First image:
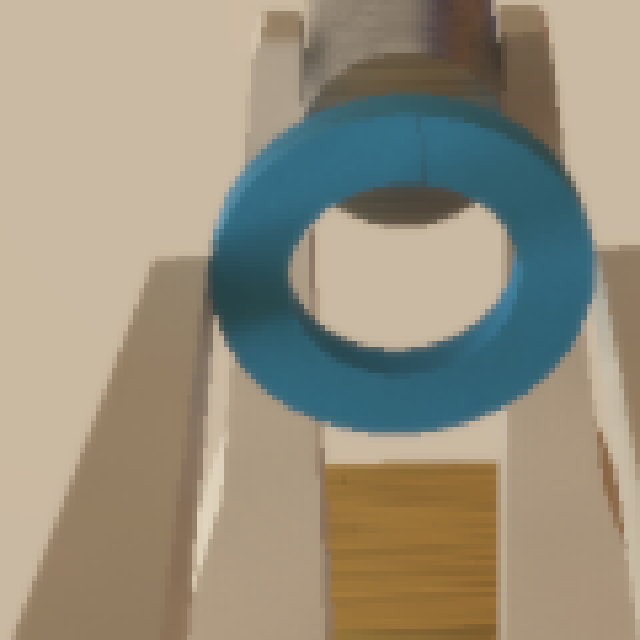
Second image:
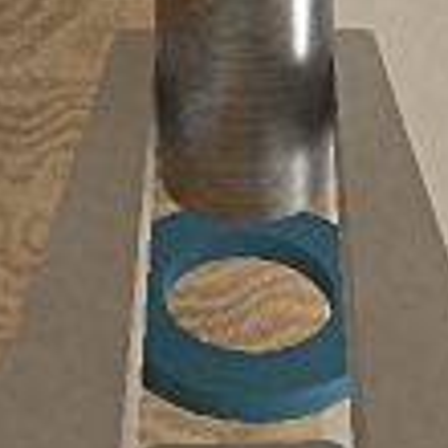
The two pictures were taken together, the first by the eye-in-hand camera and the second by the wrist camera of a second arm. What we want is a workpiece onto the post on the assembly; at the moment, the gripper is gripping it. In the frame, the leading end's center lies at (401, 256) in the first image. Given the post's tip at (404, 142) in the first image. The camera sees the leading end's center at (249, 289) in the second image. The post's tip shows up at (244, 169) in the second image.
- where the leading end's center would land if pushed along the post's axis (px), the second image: (249, 178)
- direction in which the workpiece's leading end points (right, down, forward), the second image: [0.05, -0.89, -0.44]
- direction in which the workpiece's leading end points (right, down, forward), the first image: [-0.05, -0.46, 0.88]

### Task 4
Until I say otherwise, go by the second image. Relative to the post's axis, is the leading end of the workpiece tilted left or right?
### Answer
right
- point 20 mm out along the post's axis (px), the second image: (244, 303)
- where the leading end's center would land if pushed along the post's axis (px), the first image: (398, 157)
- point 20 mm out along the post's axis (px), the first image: (407, 263)

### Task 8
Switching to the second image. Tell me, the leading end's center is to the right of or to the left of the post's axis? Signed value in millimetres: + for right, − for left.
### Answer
+1

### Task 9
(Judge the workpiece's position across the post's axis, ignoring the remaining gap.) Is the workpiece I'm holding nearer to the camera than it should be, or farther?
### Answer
It's nearer than it should be.

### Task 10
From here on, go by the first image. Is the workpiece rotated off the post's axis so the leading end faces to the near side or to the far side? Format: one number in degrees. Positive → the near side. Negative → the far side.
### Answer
-1

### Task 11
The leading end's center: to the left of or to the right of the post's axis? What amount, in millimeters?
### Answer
left, 1 mm
